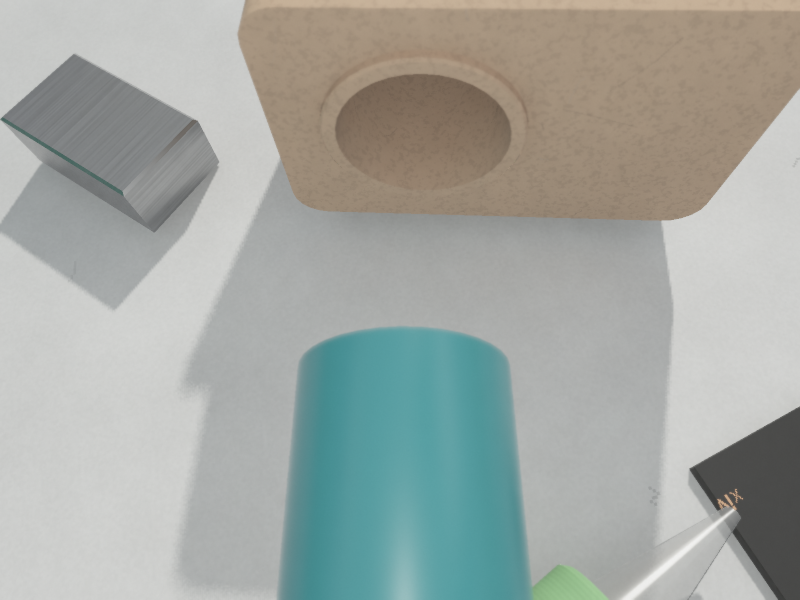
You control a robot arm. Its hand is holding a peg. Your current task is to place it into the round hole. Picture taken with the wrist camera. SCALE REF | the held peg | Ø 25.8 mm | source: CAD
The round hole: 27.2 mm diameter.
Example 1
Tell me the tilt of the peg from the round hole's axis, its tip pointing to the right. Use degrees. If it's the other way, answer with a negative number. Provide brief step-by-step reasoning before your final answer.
Tip at (403, 373)
20 mm back along its center line: (404, 549)
If it were straight, that would be at (393, 550)
The difference has a component of 10.6 px to the right
At about 9.28 px/mm, that's 10.6 / 9.28 = 1.1 mm
Its back end leans asin(1.1 / 20) = 3° that way, so its tip points to the left
=> -3

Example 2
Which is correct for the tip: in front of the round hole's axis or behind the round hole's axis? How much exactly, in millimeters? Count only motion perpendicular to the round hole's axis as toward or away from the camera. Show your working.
Tip at (403, 373), round hole at (422, 140)
Gap along the axis ≈ 38.8 mm
Pushed straight in, it lands at (418, 123)
Its miss has a component of 16.7 px toward the viewer
Scale that way ≈ 4.36 px/mm
Offset = 16.7 / 4.36 = 3.8 mm
=> in front, 3.8 mm

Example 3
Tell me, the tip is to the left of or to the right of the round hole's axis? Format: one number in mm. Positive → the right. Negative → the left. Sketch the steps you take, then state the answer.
Tip at (403, 373), round hole at (422, 140)
Gap along the axis ≈ 38.8 mm
Pushed straight in, it lands at (418, 123)
Its miss has a component of 5.4 px to the left
Scale that way ≈ 6.56 px/mm
Offset = 5.4 / 6.56 = 0.8 mm
=> -0.8

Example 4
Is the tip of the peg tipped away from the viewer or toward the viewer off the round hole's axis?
away

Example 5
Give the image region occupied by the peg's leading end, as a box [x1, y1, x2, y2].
[298, 326, 509, 407]

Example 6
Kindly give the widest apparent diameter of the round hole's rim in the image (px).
176 px

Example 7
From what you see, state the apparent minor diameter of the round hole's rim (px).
115 px

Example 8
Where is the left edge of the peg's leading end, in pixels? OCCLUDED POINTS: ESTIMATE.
(299, 373)

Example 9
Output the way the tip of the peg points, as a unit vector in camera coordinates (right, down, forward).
[0.00, -0.87, 0.49]
